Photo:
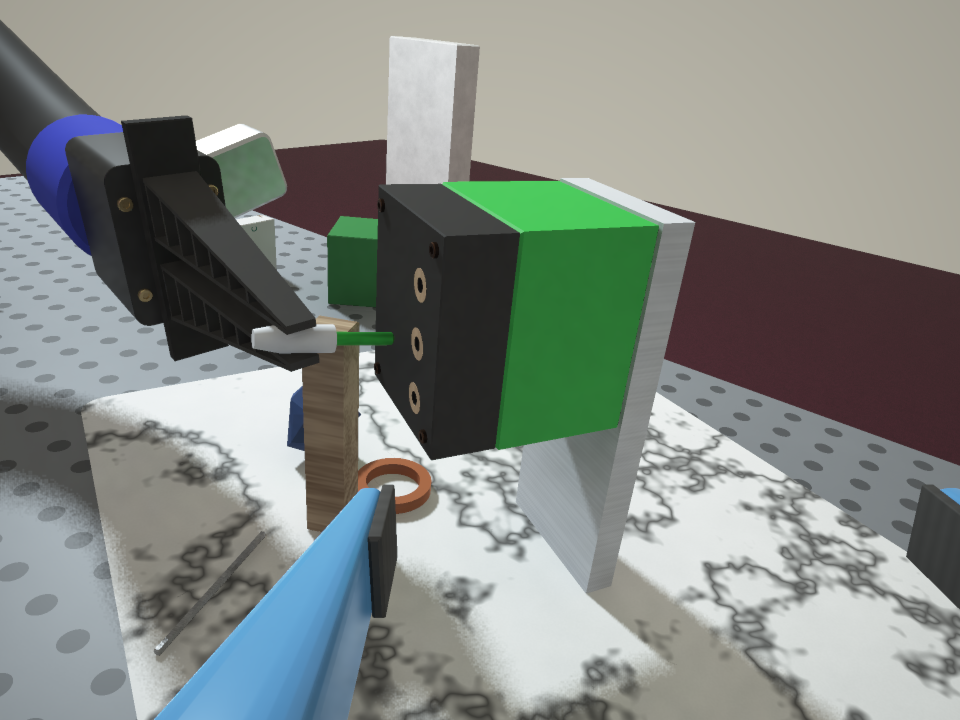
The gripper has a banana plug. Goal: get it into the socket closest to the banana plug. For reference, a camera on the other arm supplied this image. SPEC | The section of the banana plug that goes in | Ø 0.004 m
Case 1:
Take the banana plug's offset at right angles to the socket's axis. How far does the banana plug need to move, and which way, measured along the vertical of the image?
2.4 mm toward the bottom
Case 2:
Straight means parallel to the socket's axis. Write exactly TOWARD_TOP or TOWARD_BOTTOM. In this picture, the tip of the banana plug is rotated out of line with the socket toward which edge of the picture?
TOWARD_BOTTOM
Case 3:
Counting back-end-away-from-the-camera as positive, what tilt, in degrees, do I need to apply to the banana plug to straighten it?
3 degrees
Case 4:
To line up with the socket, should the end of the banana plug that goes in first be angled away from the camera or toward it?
toward
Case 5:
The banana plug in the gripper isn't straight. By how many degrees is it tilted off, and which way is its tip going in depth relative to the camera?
3°, tip away from the camera
